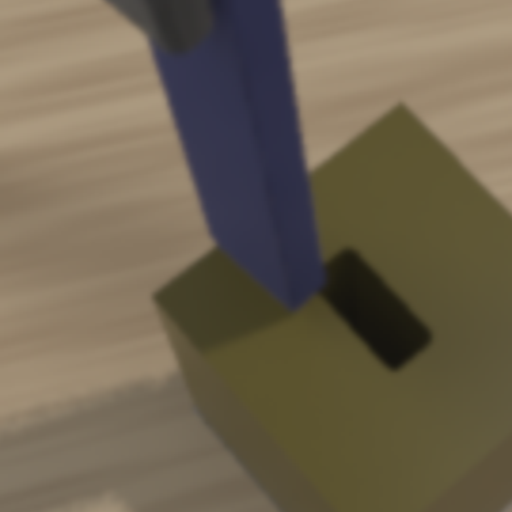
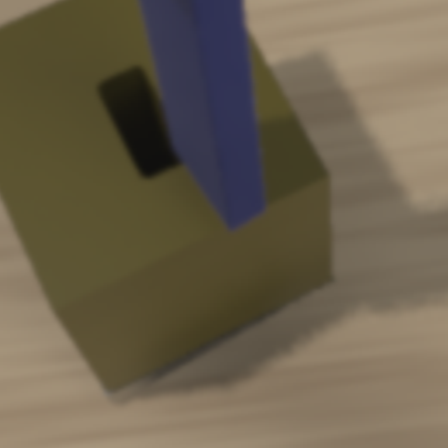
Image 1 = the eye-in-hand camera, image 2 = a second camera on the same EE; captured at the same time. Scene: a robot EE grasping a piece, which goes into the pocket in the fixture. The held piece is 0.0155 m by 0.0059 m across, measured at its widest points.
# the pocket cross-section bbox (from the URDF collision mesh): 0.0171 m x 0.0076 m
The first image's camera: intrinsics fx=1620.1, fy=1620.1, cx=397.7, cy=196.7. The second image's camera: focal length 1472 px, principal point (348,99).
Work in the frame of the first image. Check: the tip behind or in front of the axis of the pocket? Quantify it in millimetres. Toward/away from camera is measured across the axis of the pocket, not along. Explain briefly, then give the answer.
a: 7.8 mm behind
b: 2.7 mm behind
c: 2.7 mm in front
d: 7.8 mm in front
The first image: tip at (267,258), pocket at (370,308)
The second image: tip at (219,177), pocket at (142,121)
Let g be the gap along the axis, d the offset away from the first image's camera, and s the offset to the right in the first image
s ≈ -12.2 mm
In the first image it looks 6.9 mm out along the axis: 0.34 g + 0.94 d + 0.08 s = 6.9
In the second image it looks -10.6 mm out along the axis: 0.41 g - 0.83 d + 0.39 s = -10.6
Solving: g = 1.6 mm, d = 7.8 mm
Answer: a
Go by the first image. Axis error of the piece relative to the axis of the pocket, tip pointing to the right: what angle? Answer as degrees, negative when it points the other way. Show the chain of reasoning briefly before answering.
Tip at (267,258)
50 mm back along its center line: (224,78)
If it were straight, that would be at (229,71)
The difference has a component of 6.6 px to the left
At about 10.18 px/mm, that's 6.6 / 10.18 = 0.6 mm
Its rear end leans asin(0.6 / 50) = 1° that way, so its tip points to the right
Answer: 1
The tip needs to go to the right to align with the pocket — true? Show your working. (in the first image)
Tip at (267,258), pocket at (370,308)
Gap along the axis ≈ 1.5 mm
Pushed straight in, it lands at (268,262)
Its miss has a component of 96.4 px to the left
Scale that way ≈ 7.88 px/mm
Offset = 96.4 / 7.88 = 12.2 mm
Answer: yes
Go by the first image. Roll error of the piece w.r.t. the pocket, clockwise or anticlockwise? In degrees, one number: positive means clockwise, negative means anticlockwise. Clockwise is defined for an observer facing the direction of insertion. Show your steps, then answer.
Across its tip, its midline runs from (250,274) to (283,242)
Matched to the pocket, that would run from (249,272) to (285,244)
So it's rolled about 6° anticlockwise
Answer: -6
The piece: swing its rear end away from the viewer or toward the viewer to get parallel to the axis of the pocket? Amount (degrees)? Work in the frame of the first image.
away, 1 deg
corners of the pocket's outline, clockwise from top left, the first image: (304,279), (349,242), (438,338), (392,376)
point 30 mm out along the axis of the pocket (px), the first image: (366,214)
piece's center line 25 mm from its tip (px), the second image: (206,103)
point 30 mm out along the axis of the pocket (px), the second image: (111,27)
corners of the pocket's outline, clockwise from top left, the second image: (93,84), (141,62), (191,159), (142,183)
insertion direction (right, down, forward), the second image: [0.00, 0.40, 0.92]
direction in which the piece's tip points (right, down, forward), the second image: [-0.02, 0.42, 0.91]
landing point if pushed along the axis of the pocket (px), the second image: (220,181)
